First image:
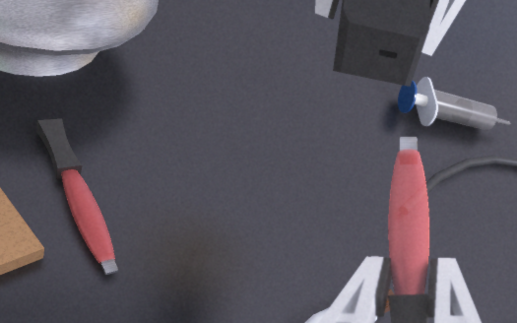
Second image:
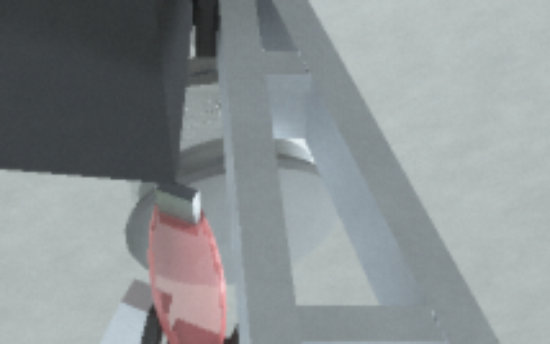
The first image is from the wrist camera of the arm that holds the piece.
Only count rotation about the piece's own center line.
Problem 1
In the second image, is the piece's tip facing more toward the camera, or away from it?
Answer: Toward
